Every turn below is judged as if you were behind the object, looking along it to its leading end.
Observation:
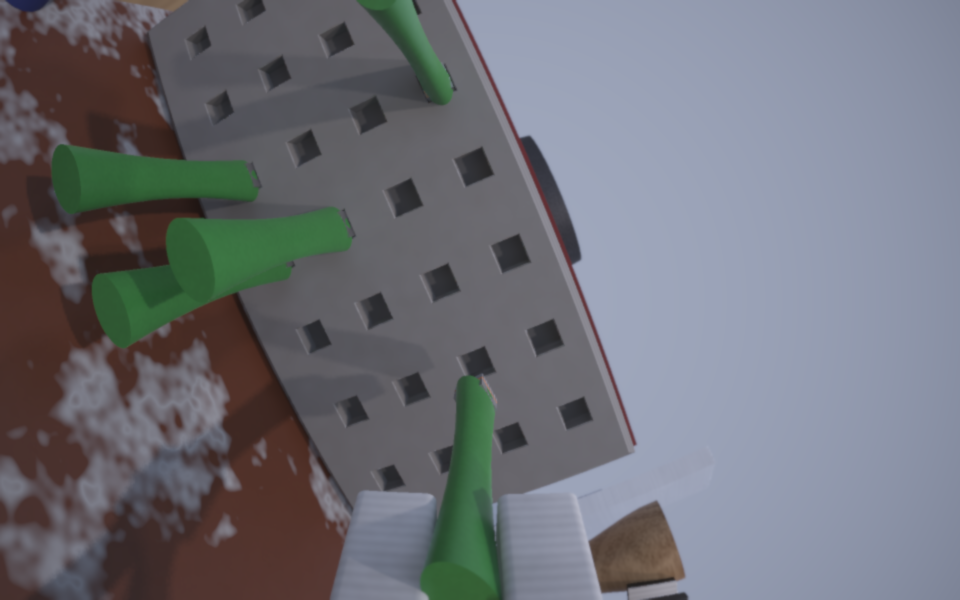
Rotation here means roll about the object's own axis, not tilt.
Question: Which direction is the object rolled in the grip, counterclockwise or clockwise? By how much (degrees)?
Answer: counterclockwise, 29 deg
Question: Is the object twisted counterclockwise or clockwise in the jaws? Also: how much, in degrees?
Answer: counterclockwise, 29 deg
